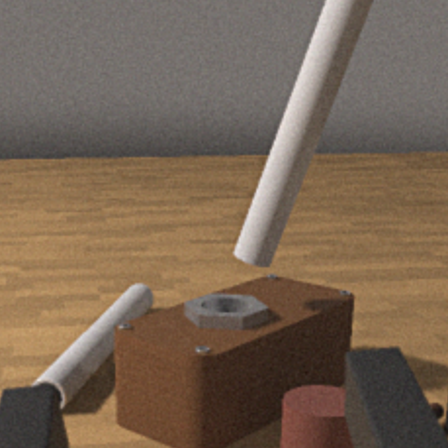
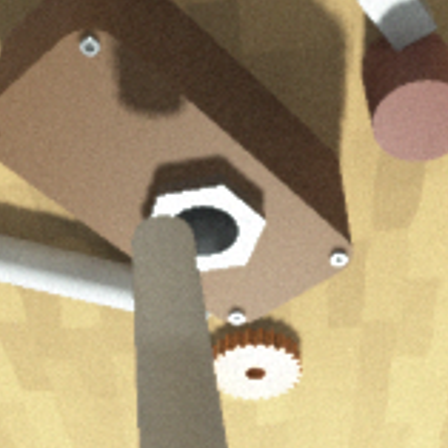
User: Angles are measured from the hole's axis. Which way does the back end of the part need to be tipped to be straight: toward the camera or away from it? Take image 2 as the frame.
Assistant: The back end needs to be tipped away from the camera.

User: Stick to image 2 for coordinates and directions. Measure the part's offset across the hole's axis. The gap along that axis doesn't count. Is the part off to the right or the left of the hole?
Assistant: It's off to the left.

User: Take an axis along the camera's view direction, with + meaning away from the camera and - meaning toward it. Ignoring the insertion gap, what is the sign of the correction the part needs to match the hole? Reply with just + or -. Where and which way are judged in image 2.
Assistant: +

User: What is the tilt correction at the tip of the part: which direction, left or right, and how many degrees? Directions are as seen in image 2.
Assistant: Right, 5°
